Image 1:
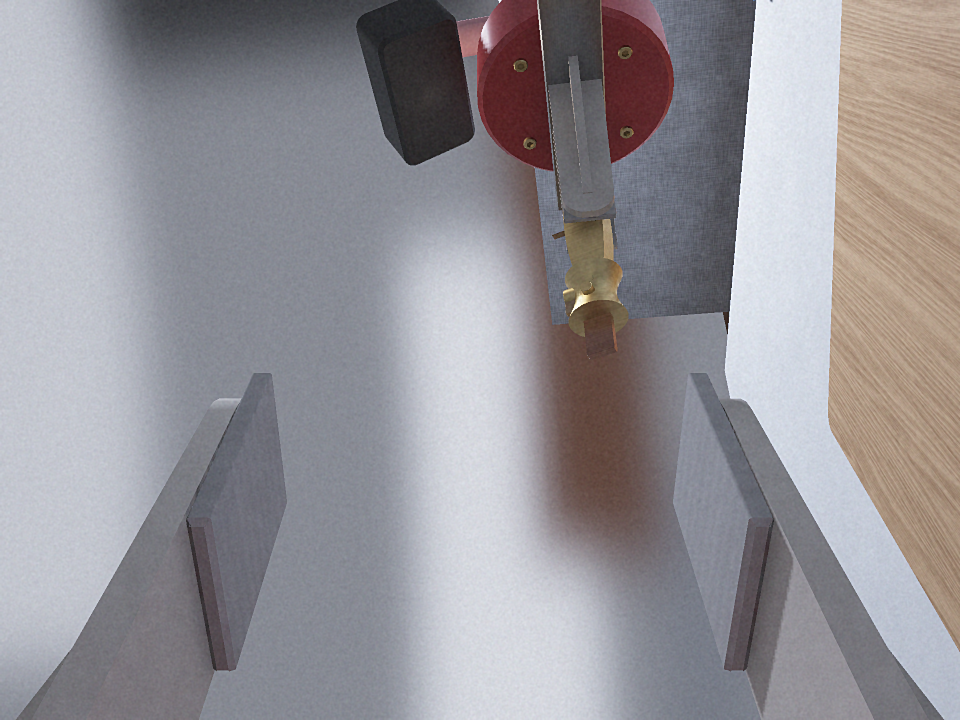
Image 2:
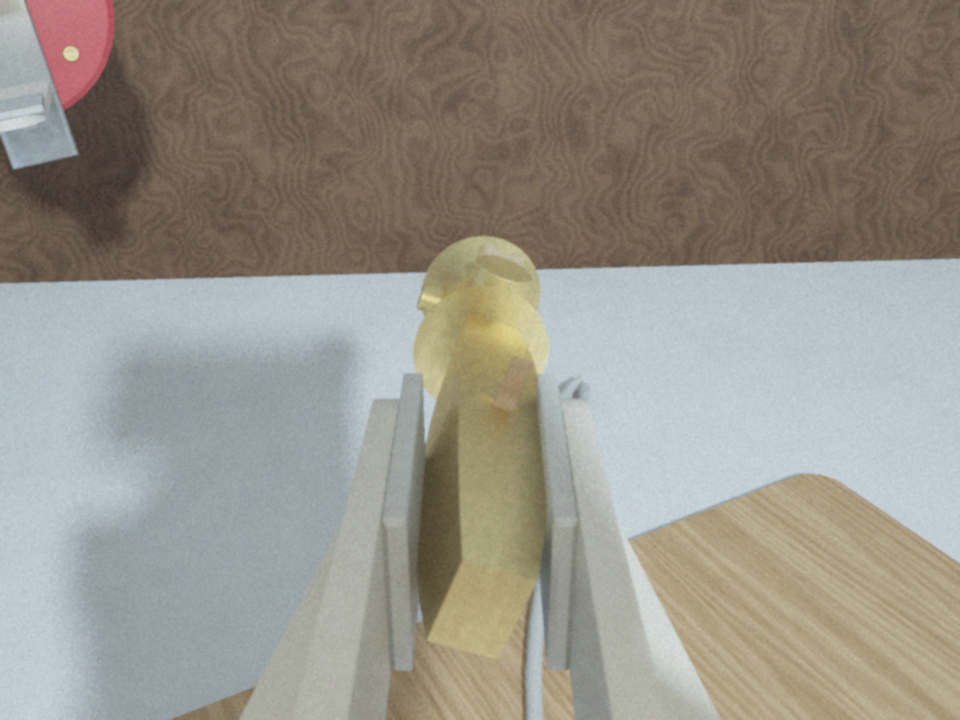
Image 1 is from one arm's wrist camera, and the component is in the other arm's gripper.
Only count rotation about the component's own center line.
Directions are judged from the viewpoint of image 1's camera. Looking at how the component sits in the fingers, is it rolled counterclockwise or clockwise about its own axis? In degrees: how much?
20 degrees counterclockwise
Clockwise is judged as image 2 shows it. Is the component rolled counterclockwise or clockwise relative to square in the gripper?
Clockwise
